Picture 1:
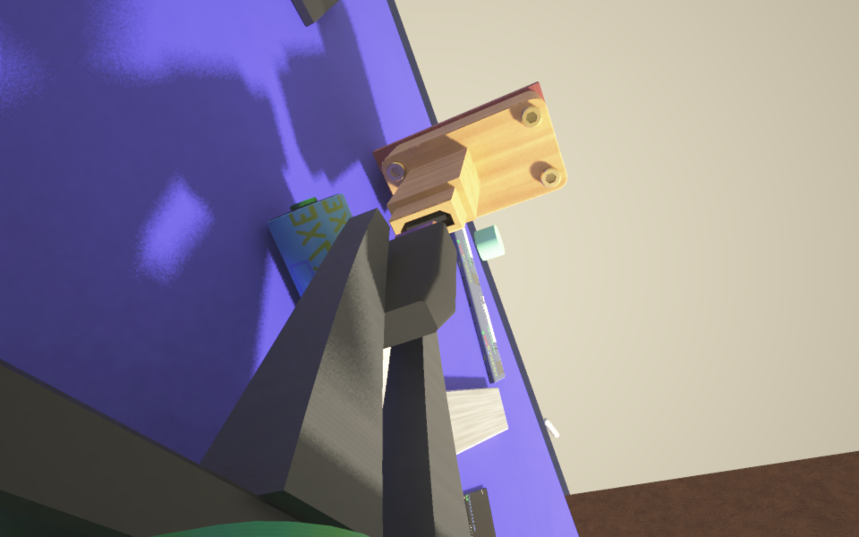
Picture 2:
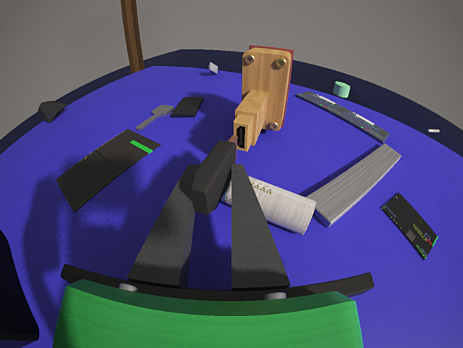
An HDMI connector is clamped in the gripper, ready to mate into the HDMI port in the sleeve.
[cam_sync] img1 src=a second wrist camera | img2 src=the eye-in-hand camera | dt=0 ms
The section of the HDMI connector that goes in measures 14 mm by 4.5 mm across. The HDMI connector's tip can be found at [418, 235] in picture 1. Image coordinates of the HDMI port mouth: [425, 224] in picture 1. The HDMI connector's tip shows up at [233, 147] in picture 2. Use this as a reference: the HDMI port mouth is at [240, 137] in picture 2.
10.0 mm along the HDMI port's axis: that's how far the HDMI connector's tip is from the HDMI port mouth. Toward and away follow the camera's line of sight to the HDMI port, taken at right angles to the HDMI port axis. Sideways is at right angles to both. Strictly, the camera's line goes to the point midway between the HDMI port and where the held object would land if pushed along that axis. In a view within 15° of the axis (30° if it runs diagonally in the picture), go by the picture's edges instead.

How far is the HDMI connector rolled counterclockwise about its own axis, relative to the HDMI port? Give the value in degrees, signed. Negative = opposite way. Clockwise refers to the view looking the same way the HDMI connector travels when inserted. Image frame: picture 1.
0

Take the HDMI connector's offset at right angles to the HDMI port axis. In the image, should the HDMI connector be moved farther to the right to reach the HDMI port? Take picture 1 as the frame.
Yes

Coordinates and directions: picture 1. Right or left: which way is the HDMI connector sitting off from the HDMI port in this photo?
left

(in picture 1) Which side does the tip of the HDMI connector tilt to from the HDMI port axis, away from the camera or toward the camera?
away

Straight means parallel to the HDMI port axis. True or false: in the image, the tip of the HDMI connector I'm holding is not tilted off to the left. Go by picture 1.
False

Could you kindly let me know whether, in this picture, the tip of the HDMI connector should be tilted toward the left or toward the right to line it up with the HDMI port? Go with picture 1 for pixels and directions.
The tip should be tilted toward the right.
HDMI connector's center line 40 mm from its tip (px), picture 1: [396, 324]
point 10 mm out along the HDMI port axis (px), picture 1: [420, 239]
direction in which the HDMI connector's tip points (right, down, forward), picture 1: [0.06, -0.42, 0.90]
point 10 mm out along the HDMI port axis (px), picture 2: [235, 147]
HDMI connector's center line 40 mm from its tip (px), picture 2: [200, 201]
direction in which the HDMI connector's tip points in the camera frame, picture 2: [0.31, -0.60, 0.74]
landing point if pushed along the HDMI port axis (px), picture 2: [238, 137]
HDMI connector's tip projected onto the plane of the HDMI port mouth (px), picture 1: [424, 221]
